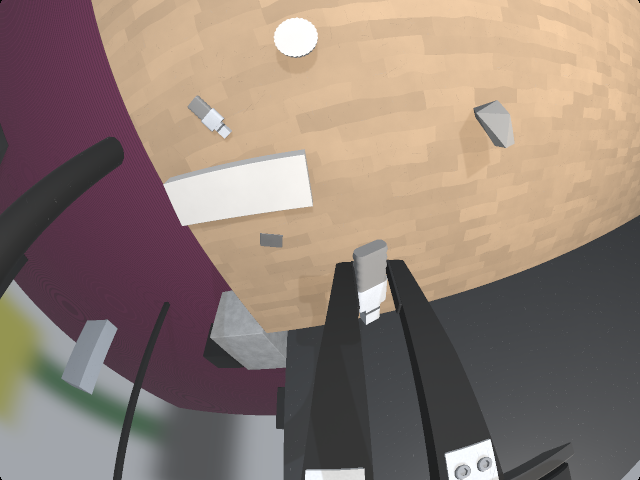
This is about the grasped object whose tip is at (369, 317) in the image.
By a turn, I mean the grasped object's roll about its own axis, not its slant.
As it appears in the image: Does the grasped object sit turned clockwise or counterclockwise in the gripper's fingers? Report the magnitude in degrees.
counterclockwise, 25°
